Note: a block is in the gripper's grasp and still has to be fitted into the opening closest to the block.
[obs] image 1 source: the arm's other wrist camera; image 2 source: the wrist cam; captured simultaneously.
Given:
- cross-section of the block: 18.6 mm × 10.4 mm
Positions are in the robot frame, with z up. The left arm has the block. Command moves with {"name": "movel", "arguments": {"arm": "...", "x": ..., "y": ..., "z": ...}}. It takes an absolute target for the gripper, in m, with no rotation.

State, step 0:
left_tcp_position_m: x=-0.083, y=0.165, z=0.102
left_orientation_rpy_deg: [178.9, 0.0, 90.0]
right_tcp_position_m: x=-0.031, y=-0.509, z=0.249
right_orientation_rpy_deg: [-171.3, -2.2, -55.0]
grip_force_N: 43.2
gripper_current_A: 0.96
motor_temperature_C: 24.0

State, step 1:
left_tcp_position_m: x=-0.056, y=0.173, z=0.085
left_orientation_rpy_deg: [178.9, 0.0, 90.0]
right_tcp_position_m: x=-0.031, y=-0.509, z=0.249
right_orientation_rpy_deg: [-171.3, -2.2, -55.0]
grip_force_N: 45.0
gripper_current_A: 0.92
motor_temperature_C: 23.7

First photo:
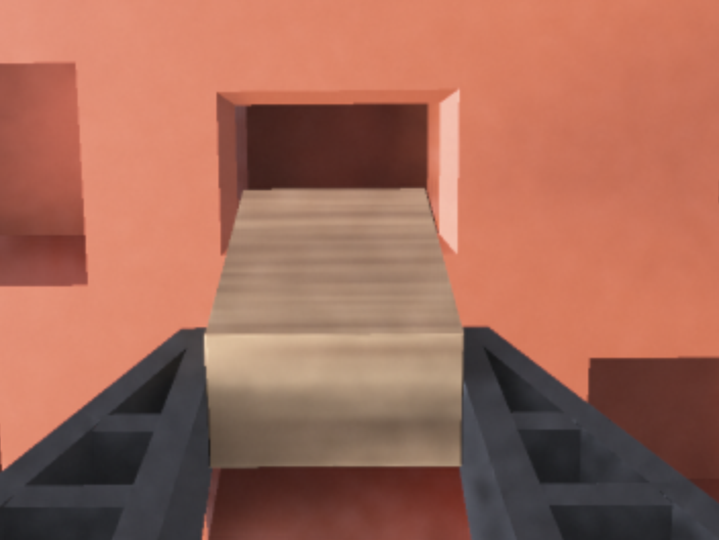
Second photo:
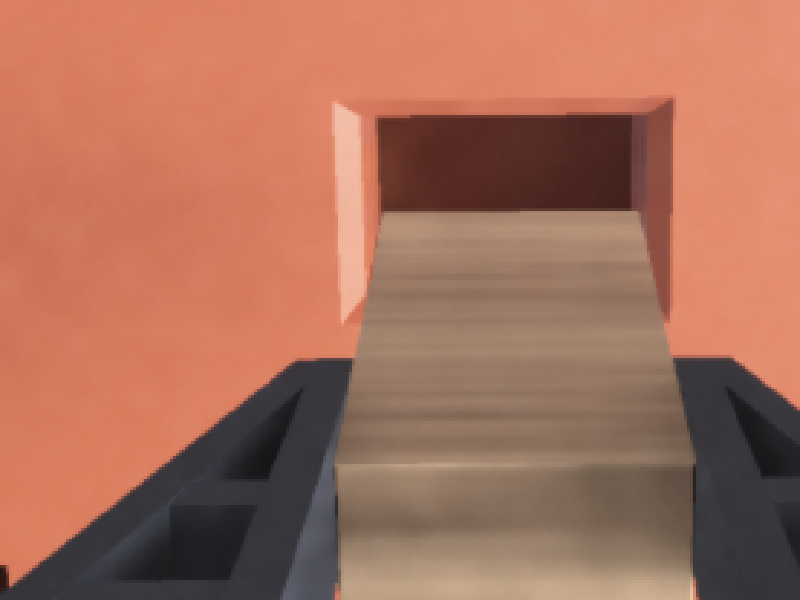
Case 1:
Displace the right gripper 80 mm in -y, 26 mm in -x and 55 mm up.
{"name": "movel", "arguments": {"arm": "right", "x": -0.057, "y": -0.589, "z": 0.304}}
